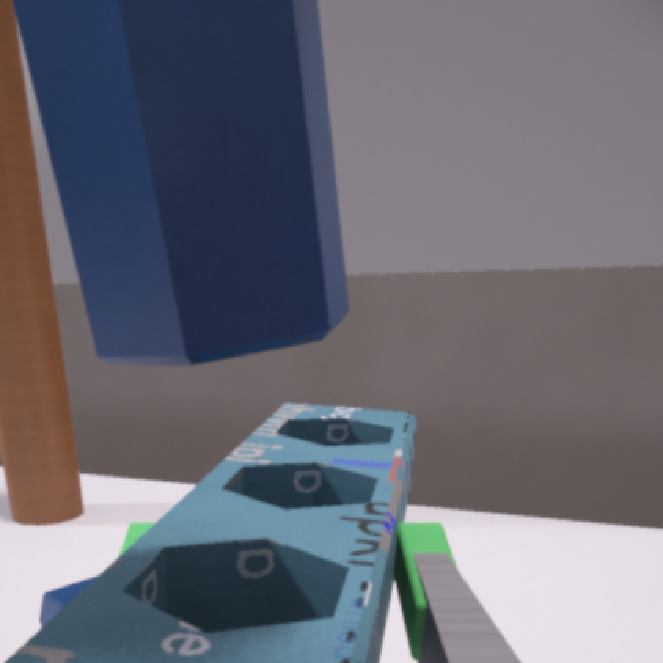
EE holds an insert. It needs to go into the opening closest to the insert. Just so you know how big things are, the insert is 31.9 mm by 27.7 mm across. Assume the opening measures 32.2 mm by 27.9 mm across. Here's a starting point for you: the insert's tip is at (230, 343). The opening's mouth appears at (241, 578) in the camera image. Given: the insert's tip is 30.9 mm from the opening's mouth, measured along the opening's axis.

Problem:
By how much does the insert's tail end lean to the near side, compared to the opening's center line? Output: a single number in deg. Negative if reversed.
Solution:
0.1
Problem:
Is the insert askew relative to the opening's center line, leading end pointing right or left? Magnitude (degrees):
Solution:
10.2 deg right
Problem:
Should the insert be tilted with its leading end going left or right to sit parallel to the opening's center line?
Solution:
Left
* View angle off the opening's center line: 65.5 deg
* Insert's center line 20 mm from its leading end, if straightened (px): (231, 157)
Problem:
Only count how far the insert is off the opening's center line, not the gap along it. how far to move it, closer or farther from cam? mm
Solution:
closer, 1.8 mm
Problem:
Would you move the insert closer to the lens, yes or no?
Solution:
Yes
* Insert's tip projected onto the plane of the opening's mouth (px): (228, 573)
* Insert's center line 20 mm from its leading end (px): (199, 159)
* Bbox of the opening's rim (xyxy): [127, 538, 347, 631]
